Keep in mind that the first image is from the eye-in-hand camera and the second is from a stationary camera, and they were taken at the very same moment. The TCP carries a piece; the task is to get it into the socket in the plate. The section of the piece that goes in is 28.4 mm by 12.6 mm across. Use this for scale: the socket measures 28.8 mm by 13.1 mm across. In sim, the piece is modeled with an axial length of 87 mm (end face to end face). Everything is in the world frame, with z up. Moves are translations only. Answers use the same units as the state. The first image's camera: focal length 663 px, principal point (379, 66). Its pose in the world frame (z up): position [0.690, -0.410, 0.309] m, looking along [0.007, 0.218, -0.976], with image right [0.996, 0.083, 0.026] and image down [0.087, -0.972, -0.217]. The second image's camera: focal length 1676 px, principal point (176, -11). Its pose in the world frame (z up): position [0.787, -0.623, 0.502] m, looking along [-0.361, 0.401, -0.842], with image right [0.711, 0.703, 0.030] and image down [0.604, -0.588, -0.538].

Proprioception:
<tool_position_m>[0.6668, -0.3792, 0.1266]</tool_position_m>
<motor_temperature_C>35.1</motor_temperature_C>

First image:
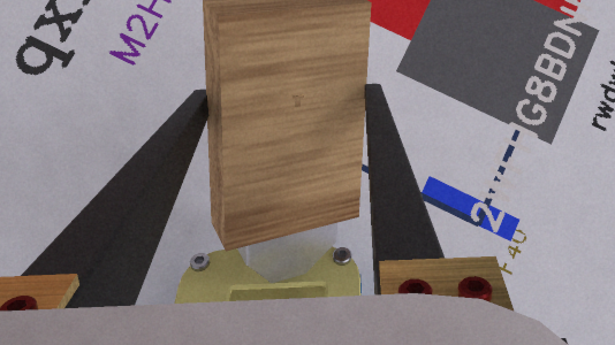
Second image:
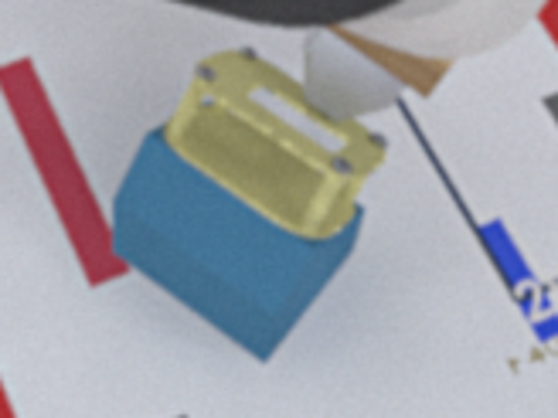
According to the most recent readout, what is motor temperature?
35.1 C

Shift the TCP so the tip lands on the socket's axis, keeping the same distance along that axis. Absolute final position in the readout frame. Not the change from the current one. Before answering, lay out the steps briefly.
Now at [0.6668, -0.3792, 0.1266]
Move by [-0.0014, -0.0075, 0.0060]
x: 0.6668 - 0.0014 = 0.6654
y: -0.3792 - 0.0075 = -0.3867
z: 0.1266 + 0.0060 = 0.1326
=> [0.6654, -0.3867, 0.1326]

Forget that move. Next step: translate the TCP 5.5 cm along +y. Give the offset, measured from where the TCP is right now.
[0.0000, 0.0550, 0.0000]
